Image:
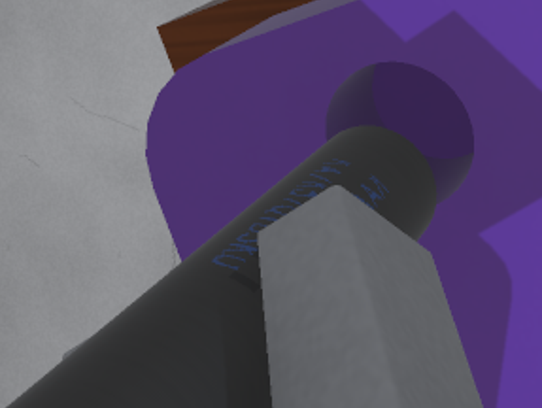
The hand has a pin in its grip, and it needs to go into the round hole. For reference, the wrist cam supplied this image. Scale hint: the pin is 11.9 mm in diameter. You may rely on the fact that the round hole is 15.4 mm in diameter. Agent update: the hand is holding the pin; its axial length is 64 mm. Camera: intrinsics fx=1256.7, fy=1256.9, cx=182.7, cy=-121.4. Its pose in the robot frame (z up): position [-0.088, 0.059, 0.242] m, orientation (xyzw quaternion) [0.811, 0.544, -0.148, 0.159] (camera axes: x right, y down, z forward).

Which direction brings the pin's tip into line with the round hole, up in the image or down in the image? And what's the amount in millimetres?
2 mm up
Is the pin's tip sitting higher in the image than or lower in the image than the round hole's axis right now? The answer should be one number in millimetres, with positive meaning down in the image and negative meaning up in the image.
2
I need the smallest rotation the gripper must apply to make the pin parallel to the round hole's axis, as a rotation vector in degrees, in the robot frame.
[1, 2, 0]
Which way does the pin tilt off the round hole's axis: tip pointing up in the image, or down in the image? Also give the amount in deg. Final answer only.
2° down
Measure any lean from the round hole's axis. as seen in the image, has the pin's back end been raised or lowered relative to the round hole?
it's been raised.
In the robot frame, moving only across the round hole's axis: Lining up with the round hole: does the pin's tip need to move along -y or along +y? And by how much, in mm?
0 mm
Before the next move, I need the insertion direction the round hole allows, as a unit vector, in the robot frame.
[0.00, 0.00, -1.00]
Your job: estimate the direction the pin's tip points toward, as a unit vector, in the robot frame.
[0.03, -0.01, -1.00]
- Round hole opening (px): (397, 136)
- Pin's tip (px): (373, 188)
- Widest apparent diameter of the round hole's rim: 157 px
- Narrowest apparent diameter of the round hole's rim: 139 px
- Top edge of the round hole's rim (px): (399, 62)
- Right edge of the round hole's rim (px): (474, 146)
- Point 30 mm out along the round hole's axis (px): (301, 242)
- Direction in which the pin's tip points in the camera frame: [0.42, -0.07, 0.91]
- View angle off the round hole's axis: 22°
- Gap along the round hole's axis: 12 mm
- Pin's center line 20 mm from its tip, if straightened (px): (303, 269)
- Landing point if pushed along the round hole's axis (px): (404, 151)
